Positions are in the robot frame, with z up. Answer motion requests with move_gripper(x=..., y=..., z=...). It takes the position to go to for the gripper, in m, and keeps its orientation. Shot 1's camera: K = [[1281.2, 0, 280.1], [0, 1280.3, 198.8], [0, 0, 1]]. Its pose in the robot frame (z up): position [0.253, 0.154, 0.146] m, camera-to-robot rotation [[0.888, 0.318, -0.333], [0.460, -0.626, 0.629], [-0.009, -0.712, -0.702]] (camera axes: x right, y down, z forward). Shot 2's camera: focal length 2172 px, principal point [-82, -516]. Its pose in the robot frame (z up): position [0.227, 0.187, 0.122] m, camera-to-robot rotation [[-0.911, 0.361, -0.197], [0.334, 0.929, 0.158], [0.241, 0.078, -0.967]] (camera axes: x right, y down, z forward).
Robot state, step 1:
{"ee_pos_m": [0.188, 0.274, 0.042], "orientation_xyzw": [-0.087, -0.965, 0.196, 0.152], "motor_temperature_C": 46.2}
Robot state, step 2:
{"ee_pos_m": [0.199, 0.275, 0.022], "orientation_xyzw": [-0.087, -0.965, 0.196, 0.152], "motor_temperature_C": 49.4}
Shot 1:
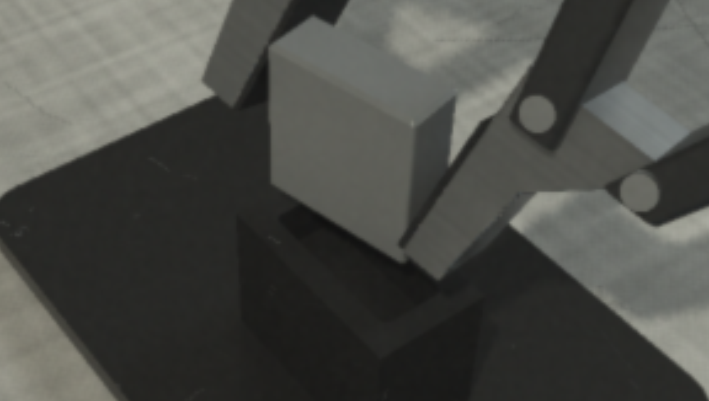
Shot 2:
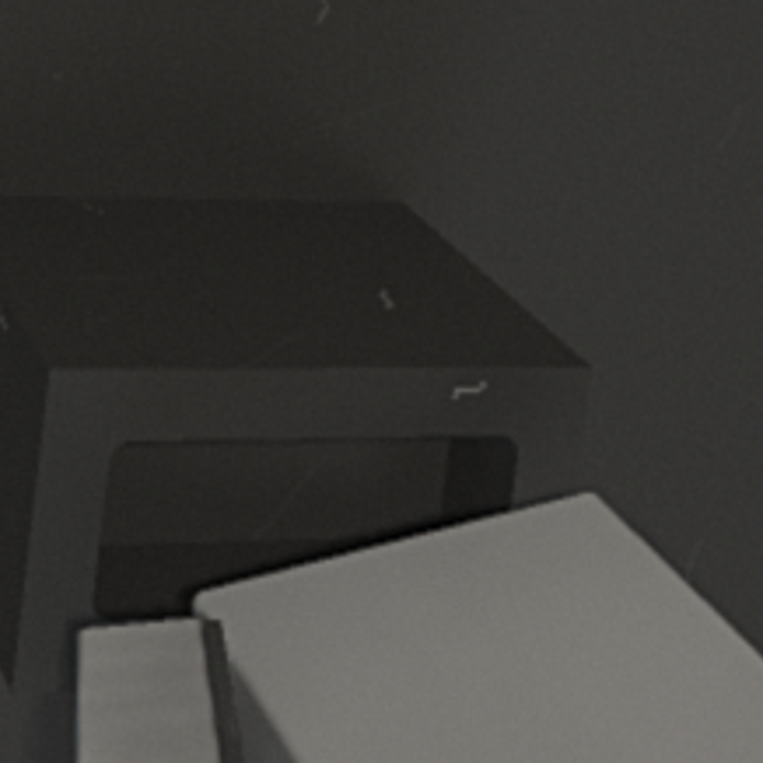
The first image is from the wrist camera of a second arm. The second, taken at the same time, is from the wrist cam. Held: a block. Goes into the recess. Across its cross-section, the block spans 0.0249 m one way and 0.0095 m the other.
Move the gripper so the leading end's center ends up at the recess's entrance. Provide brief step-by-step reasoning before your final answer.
Now at [0.199, 0.275, 0.022]
Move by [0.002, -0.003, -0.005]
x: 0.199 + 0.002 = 0.201
y: 0.275 - 0.003 = 0.272
z: 0.022 - 0.005 = 0.017
Answer: move_gripper(x=0.201, y=0.272, z=0.017)

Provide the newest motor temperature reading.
49.4 C
